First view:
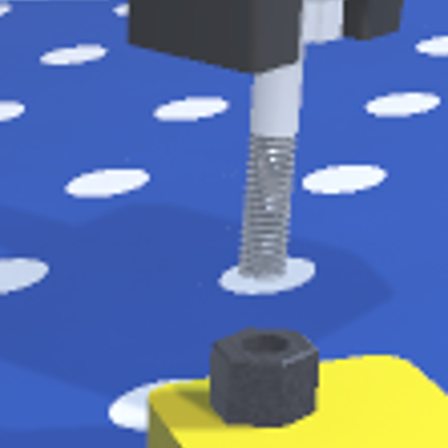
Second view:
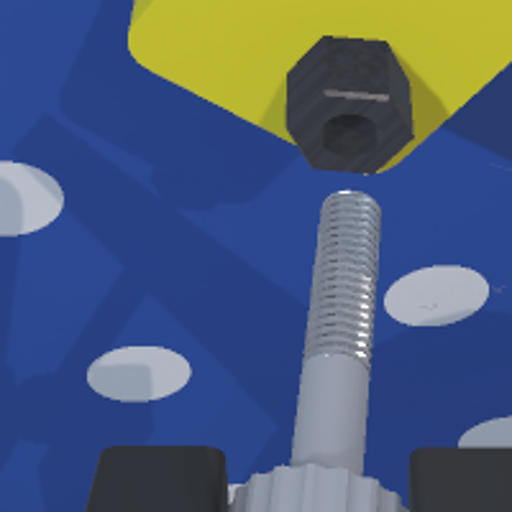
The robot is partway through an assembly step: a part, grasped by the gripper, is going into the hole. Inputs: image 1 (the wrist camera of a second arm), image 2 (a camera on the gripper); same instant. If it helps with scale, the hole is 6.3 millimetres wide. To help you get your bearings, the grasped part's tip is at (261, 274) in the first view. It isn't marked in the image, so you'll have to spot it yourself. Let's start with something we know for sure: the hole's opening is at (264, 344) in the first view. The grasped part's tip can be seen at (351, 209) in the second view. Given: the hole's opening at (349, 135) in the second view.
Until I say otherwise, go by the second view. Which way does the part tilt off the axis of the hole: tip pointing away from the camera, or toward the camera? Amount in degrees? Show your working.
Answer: If it were straight, the part would be seen about 50° from end-on
It's seen about 49° from end-on
Its back end leans 50 - 49 = 1° toward the camera, so its tip points away from the camera
=> Away, 1°

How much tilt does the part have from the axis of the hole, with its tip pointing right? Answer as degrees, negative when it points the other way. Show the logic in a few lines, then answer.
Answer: Tip at (351, 209)
20 mm back along its center line: (333, 397)
If it were straight, that would be at (355, 400)
The difference has a component of 22.3 px left
At about 11.88 px/mm, that's 22.3 / 11.88 = 1.9 mm
Its back end leans asin(1.9 / 20) = 5° that way, so its tip points right
=> 5

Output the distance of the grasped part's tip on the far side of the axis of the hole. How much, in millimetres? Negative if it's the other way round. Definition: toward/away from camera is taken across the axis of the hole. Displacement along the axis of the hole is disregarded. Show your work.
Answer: The second view: tip at (351, 209), hole at (349, 135)
The first view: tip at (261, 274), hole at (264, 344)
Let g be the gap along the axis, d the offset away from the second view's camera, and s the offset to the right in the second view
s ≈ 0.0 mm
In the second view it looks 7.0 mm out along the axis: 0.73 g + 0.68 d = 7.0
In the first view it looks -0.5 mm across the axis (right is positive): -0.84 d - 0.55 s = -0.5
Solving: g = 9.0 mm, d = 0.6 mm
=> 0.6
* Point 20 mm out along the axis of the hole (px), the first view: (267, 188)
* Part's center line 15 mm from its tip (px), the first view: (271, 155)
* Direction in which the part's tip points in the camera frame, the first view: [-0.10, 0.99, 0.09]
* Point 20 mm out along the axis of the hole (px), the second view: (353, 303)
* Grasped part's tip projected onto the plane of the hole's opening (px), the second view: (349, 140)
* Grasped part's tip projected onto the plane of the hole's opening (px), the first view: (260, 343)

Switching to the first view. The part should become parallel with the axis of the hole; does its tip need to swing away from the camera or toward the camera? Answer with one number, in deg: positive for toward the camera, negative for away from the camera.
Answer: -4

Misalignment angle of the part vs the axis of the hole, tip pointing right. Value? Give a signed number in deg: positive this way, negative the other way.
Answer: -4

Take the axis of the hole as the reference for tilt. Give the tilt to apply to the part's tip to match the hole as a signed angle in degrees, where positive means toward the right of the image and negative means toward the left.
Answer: +4°

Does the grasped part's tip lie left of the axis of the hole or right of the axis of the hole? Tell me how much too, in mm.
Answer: Left, 0.5 mm
